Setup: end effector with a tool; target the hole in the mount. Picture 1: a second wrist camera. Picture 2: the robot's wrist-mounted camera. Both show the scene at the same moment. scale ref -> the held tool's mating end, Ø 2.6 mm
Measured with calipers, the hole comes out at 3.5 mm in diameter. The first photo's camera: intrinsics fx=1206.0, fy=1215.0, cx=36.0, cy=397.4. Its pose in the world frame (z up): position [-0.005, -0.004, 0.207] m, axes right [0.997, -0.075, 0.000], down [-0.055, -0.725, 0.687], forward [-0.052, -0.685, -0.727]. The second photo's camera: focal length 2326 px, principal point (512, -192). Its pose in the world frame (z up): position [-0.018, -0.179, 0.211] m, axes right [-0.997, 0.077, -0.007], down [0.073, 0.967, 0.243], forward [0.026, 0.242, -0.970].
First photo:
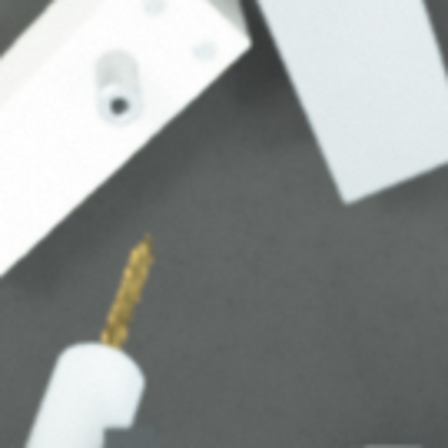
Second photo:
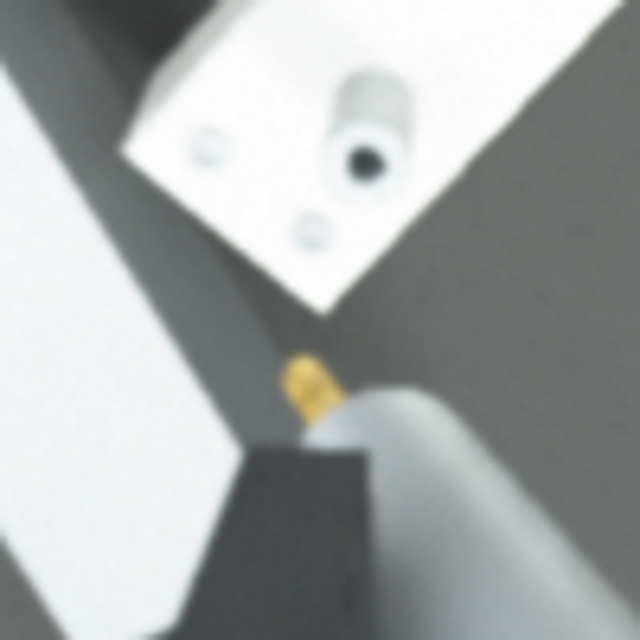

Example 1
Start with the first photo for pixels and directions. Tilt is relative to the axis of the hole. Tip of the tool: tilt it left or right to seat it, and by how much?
Left by 19°
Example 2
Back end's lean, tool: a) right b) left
b
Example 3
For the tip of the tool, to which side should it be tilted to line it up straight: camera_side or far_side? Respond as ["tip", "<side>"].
["tip", "far_side"]
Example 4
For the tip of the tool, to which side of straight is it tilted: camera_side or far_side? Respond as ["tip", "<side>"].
["tip", "camera_side"]
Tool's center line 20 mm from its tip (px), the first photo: (111, 343)
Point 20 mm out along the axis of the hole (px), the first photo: (126, 177)
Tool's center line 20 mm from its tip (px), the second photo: (361, 456)
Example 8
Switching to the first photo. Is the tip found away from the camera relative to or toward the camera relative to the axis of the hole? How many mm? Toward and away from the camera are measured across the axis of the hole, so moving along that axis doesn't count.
0.6 mm away
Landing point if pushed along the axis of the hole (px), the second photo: (334, 163)
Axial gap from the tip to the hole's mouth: 34.5 mm
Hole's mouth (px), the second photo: (364, 166)
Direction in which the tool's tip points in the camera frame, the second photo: [-0.29, -0.05, 0.95]
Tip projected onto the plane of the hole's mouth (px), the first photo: (134, 109)
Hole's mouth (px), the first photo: (119, 108)
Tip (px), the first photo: (149, 236)
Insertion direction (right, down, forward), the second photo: [0.01, -0.24, 0.97]
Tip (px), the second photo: (293, 362)
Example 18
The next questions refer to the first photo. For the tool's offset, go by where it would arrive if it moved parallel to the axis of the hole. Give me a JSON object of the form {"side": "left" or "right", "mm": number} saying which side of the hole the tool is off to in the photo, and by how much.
{"side": "right", "mm": 2.4}
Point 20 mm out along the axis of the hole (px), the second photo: (346, 272)
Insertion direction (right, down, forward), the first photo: [0.00, -0.69, 0.73]
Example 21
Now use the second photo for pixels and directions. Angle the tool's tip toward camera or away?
toward
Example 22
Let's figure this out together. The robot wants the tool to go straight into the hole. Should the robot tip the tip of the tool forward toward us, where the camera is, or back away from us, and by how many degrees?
Forward toward us, 14 degrees.
